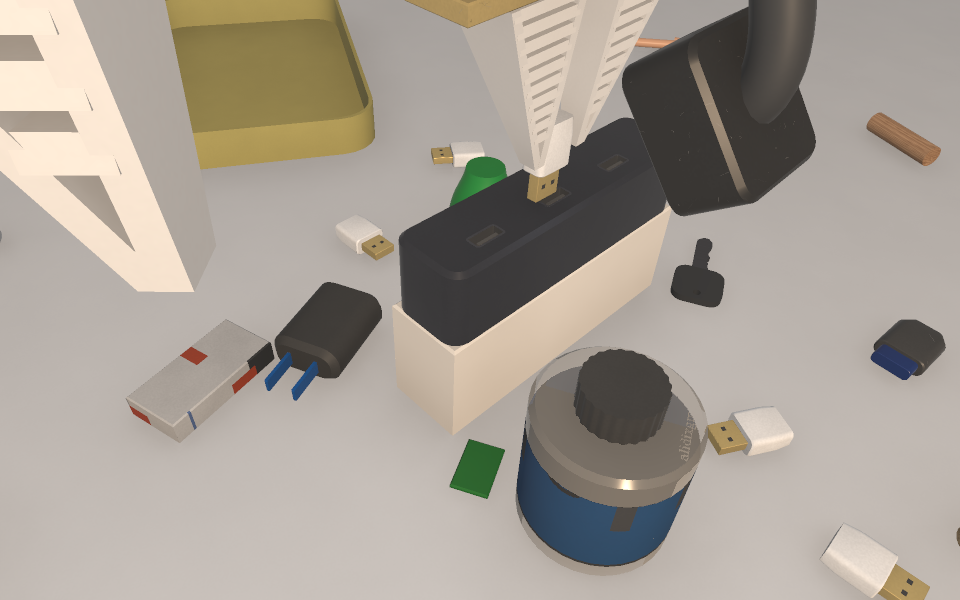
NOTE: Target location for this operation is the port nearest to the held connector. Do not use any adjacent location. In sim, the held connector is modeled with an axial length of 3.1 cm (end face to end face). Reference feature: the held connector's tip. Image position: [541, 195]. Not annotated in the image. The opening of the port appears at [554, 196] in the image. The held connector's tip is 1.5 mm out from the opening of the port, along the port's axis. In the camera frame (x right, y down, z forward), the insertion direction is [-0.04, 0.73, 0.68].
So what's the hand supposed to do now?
Tilt the held connector's back end 3 deg toward the viewer, pivoting on its tip. Move the held connector 4.7 mm to the right and 2.2 mm away from the viewer. Then guide it straight in.
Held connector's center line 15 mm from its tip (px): [546, 159]
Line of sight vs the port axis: 56 deg
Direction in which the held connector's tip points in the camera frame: [-0.06, 0.76, 0.64]
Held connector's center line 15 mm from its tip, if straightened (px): [545, 160]
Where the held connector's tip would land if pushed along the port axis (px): [541, 198]
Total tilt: 3 deg
